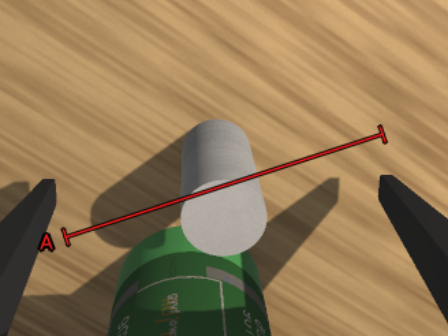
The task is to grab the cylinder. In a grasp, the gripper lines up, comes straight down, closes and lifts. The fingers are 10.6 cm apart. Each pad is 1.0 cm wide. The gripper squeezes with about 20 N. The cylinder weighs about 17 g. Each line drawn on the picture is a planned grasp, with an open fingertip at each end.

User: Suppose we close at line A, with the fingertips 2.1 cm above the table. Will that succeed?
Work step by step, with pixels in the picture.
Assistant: Open fingertips: (65, 237) and (382, 134)
Way in: clear.
The fingers overlap it by 1.9 cm from their tips.
Width at the pads: 2.4 cm
Once gripped, the pads press on it head-on.
Weight: about 17 g
Center of mass: (219, 180), 0.2 cm horizontally from the middle of where it's gripped
The pads can hold that.
Answer: Yes.
